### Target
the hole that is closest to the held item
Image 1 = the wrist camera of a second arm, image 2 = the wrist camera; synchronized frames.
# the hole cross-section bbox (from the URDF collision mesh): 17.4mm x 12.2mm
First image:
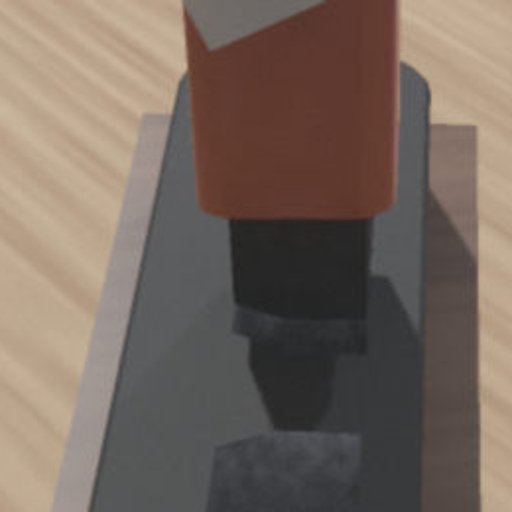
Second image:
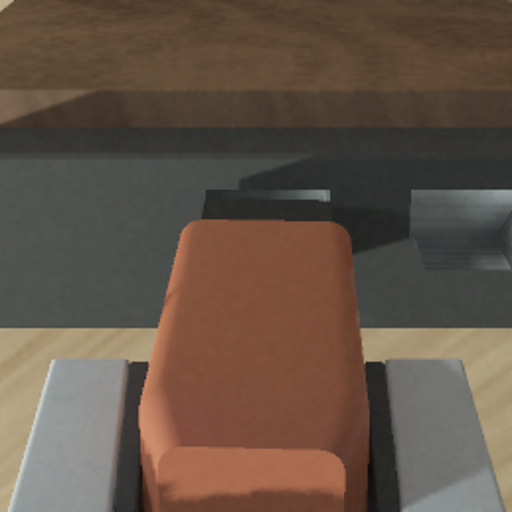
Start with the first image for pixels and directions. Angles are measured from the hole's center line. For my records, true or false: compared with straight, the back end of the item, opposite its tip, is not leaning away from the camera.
False
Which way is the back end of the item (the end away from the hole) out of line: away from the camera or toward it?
Away from the camera
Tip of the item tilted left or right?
Right
